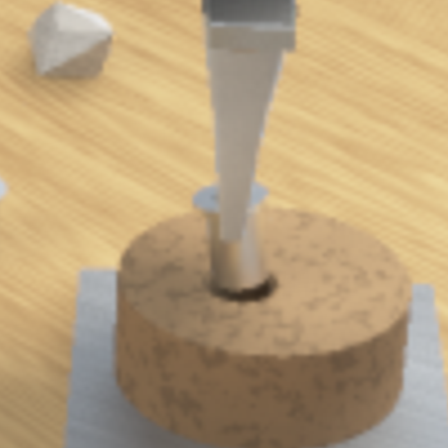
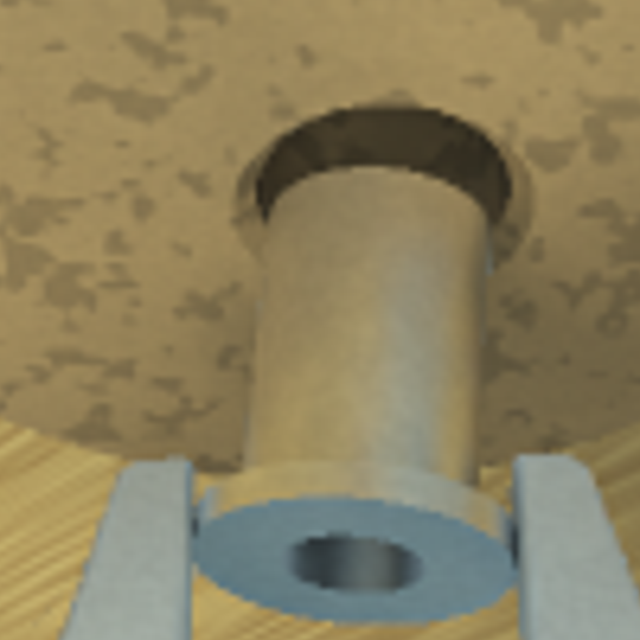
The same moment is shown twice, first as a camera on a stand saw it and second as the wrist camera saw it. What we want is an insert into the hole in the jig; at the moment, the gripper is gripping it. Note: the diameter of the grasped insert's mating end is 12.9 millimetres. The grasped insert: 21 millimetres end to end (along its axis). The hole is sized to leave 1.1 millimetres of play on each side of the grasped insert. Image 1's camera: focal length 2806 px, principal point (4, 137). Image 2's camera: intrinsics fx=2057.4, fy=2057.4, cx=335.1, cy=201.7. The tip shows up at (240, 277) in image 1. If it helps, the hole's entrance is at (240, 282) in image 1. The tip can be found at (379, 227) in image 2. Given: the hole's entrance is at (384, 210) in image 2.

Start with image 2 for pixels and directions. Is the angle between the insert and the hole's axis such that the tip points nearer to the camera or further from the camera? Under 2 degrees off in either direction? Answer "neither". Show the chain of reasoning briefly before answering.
If it were straight, the insert would be seen about 49° from end-on
It's seen about 58° from end-on
Its tail end leans 58 - 49 = 9° further from the camera, so its tip points nearer to the camera
Answer: Nearer
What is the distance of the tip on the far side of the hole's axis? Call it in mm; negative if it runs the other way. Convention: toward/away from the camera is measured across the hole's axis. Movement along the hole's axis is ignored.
0.0
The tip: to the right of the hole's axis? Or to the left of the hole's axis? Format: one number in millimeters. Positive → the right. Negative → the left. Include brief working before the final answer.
Tip at (379, 227), hole at (384, 210)
Gap along the axis ≈ 1.3 mm
Pushed straight in, it lands at (378, 210)
Its miss has a component of 5.4 px to the left
Scale that way ≈ 17.01 px/mm
Offset = 5.4 / 17.01 = 0.3 mm
Answer: -0.3
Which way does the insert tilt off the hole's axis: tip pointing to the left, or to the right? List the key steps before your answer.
Tip at (379, 227)
20 mm back along its center line: (354, 547)
If it were straight, that would be at (389, 519)
The difference has a component of 36.6 px to the left
At about 19.03 px/mm, that's 36.6 / 19.03 = 1.9 mm
Its tail end leans asin(1.9 / 20) = 5° that way, so its tip points to the right
Answer: Right
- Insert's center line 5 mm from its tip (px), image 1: (238, 258)
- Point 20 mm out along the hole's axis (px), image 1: (245, 208)
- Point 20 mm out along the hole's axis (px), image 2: (394, 497)
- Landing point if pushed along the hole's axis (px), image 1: (240, 282)
